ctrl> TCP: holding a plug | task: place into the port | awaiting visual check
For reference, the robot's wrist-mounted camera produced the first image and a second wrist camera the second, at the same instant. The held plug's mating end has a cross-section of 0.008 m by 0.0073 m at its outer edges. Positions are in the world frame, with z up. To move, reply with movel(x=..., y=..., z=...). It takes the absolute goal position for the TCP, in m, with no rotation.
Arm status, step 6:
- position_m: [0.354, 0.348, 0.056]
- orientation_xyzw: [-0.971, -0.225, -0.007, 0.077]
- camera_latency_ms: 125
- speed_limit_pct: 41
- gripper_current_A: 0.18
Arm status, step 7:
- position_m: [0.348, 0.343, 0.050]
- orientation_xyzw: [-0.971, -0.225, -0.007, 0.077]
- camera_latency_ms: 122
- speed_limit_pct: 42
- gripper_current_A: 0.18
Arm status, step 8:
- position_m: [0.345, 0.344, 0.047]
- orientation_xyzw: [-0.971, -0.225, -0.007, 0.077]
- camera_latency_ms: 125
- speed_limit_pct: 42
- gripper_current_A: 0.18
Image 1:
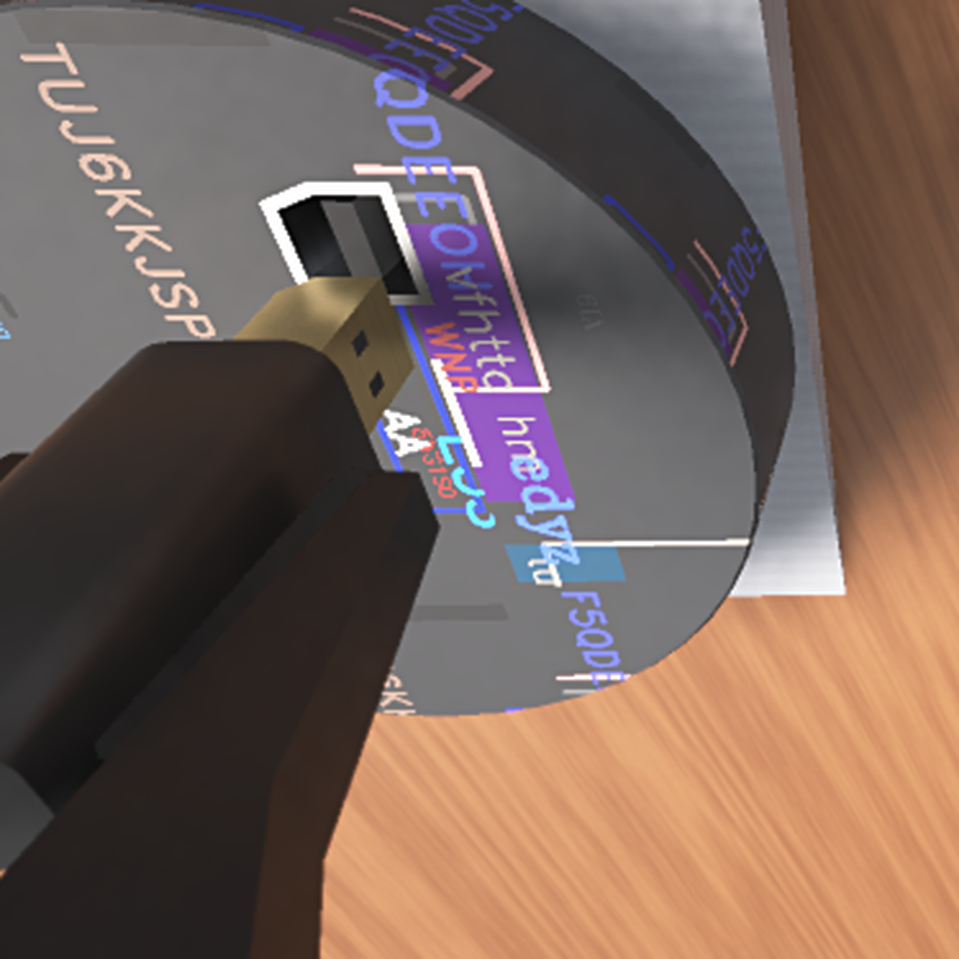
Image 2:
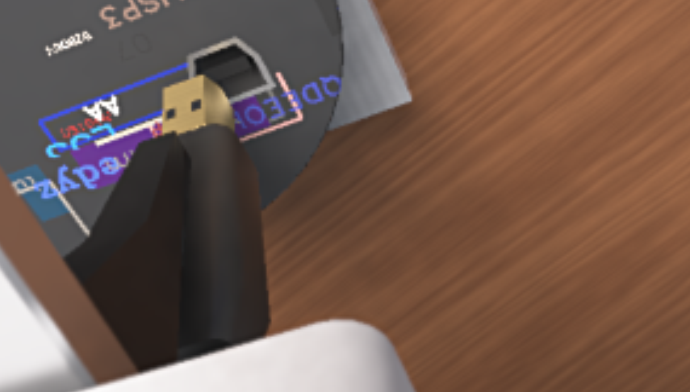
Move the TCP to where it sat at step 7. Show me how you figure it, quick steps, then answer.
Now at [0.345, 0.344, 0.047]
Move by [0.003, -0.001, 0.003]
x: 0.345 + 0.003 = 0.348
y: 0.344 - 0.001 = 0.343
z: 0.047 + 0.003 = 0.050
Answer: movel(x=0.348, y=0.343, z=0.050)
